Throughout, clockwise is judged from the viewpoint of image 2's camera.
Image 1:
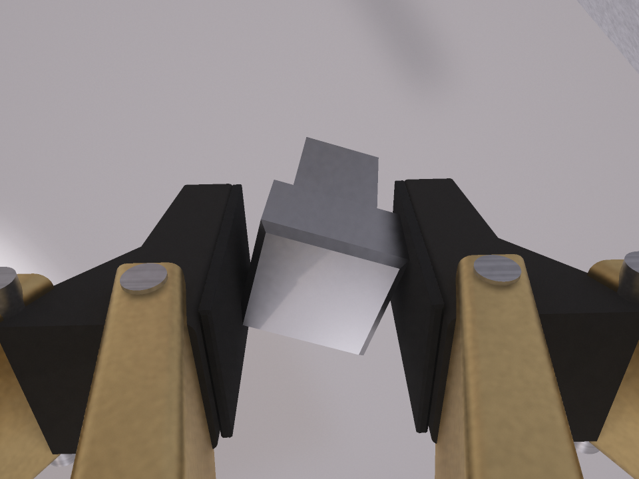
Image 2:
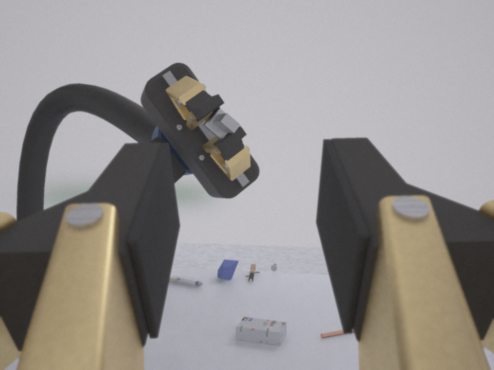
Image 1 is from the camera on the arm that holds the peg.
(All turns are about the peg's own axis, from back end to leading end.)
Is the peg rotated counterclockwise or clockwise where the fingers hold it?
counterclockwise
